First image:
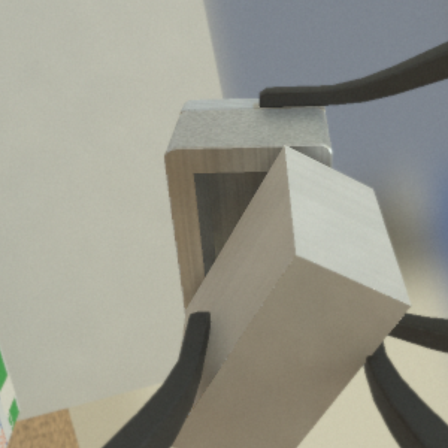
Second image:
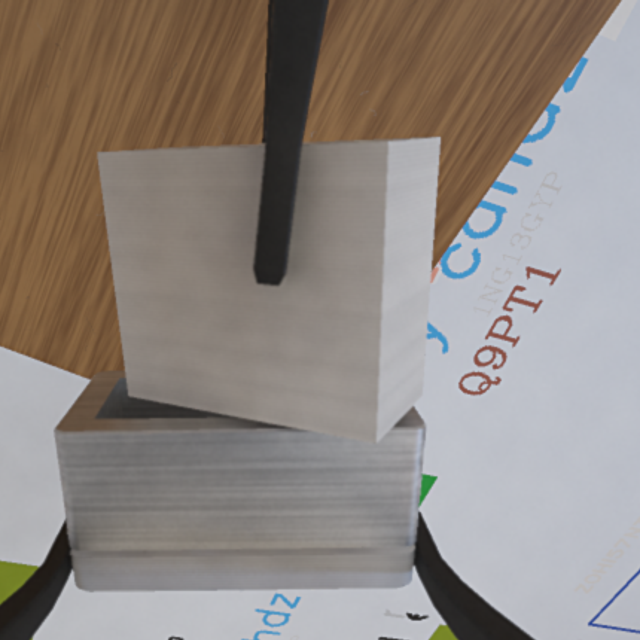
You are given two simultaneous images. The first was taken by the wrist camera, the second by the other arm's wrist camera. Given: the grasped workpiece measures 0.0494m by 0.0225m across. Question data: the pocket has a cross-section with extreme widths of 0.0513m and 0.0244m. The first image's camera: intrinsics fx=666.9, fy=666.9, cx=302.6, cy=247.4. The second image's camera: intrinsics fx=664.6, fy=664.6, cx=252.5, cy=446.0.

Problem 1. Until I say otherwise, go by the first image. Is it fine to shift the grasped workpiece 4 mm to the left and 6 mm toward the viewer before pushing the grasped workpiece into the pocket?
No. That move goes the wrong way. Tilt the grasped workpiece's rear end 2° to the left, pivoting on its leading end. Turn it 31° anticlockwise, as seen from its rear end. Move the grasped workpiece 4 mm to the left and 6 mm away from the viewer. Then push it straight in.

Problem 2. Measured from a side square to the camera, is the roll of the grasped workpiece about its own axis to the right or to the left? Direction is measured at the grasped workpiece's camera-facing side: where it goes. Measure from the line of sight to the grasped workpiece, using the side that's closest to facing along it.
Right

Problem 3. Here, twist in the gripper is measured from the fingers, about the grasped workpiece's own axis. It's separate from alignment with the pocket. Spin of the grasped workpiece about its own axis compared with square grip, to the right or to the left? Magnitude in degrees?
31° right
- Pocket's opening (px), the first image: (255, 270)
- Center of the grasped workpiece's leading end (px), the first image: (275, 252)
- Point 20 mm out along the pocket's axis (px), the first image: (252, 321)
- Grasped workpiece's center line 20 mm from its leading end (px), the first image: (278, 304)
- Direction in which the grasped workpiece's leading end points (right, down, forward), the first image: [-0.07, -0.54, 0.84]
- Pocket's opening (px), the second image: (241, 395)
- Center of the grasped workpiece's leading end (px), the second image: (271, 396)
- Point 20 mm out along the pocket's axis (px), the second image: (239, 289)
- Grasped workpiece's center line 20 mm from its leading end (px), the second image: (268, 286)
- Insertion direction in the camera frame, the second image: [0.01, 0.92, 0.39]
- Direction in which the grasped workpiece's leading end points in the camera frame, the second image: [0.04, 0.90, 0.42]
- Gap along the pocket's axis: 1 mm
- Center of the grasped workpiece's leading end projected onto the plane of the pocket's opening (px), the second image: (271, 403)
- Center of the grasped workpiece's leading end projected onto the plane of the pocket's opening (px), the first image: (275, 249)

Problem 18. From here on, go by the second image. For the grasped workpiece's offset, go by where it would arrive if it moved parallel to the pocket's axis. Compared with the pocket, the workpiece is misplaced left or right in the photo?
Right

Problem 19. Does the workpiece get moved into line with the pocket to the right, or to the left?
left
